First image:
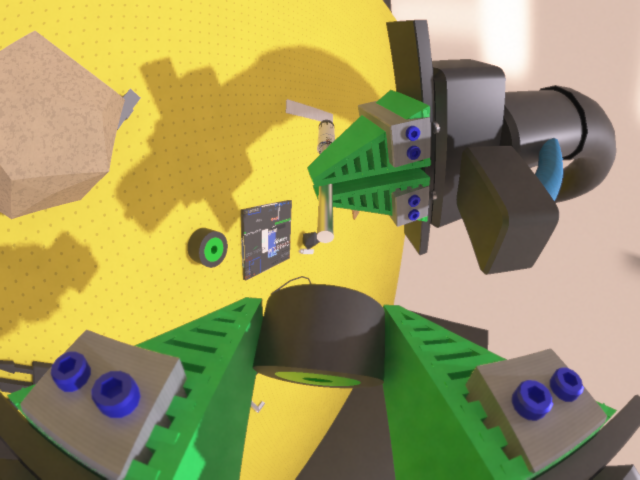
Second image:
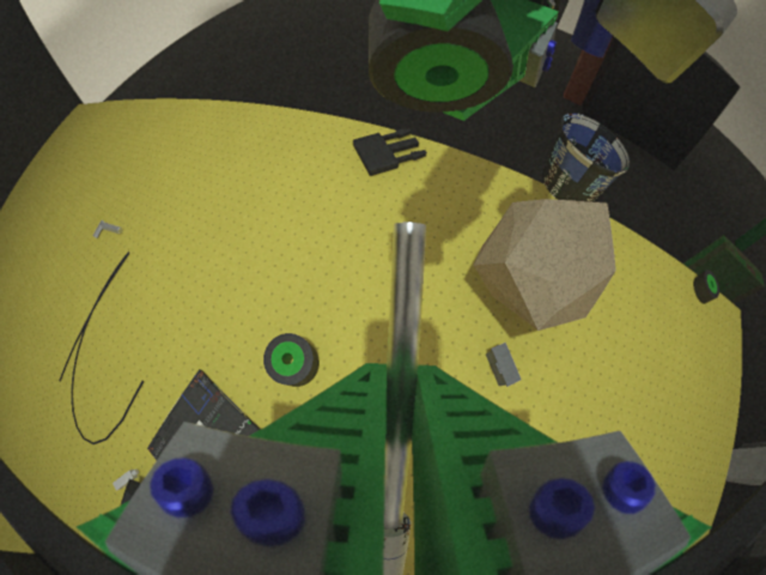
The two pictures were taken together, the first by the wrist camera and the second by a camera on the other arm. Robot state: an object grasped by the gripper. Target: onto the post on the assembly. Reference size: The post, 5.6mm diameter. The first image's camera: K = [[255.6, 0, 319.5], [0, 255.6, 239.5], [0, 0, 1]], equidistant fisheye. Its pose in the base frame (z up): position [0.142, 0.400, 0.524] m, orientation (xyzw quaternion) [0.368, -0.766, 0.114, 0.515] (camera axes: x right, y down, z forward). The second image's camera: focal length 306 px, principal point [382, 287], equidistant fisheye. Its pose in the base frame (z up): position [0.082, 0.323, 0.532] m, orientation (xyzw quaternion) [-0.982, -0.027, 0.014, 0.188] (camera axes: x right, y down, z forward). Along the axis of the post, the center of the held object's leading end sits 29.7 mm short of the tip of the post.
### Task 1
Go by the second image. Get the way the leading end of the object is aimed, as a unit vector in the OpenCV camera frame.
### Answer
[0.02, 1.00, -0.03]

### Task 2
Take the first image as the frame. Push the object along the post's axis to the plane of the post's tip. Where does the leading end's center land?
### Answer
[326, 224]

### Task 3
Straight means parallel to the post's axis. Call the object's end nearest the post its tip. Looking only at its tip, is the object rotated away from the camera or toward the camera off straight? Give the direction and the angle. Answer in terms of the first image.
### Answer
Toward the camera, 5°

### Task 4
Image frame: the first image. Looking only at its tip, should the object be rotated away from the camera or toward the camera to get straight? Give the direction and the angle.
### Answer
Away from the camera, 5°

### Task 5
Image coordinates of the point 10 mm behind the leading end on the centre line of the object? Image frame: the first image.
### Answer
[320, 351]

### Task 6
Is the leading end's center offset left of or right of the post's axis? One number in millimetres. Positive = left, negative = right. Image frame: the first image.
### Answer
0

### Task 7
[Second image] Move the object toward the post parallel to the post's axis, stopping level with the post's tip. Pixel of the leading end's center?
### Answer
[441, 225]

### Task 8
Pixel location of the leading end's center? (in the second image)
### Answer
[442, 76]

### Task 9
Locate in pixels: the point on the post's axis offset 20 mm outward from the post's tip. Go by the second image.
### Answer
[413, 119]

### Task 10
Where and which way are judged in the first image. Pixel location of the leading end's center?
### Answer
[325, 310]

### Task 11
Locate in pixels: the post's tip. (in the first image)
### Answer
[325, 237]

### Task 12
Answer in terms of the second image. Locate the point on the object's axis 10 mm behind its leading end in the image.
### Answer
[436, 42]

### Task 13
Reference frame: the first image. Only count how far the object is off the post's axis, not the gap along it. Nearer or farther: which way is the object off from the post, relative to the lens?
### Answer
Nearer

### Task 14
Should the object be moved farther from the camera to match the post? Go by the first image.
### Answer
Yes

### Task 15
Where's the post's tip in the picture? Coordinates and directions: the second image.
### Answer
[409, 224]

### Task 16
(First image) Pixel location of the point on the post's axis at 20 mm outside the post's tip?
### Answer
[324, 288]

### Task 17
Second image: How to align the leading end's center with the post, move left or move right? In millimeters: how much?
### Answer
5 mm left

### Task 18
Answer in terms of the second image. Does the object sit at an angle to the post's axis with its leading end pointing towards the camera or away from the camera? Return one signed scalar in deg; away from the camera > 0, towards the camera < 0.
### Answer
-5

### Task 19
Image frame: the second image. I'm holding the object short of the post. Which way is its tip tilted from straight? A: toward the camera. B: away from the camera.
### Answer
A
